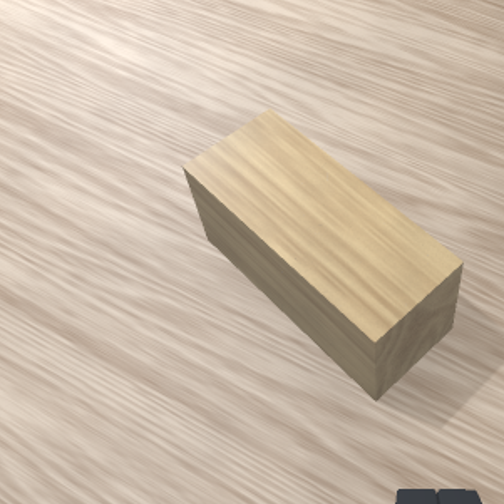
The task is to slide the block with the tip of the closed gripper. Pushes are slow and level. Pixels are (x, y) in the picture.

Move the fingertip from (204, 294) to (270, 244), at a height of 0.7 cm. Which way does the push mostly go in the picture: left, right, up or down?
right

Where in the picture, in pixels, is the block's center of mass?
(321, 249)

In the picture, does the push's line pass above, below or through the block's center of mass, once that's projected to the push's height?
Above it

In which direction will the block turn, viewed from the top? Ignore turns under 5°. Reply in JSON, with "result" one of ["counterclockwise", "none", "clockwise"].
{"result": "clockwise"}
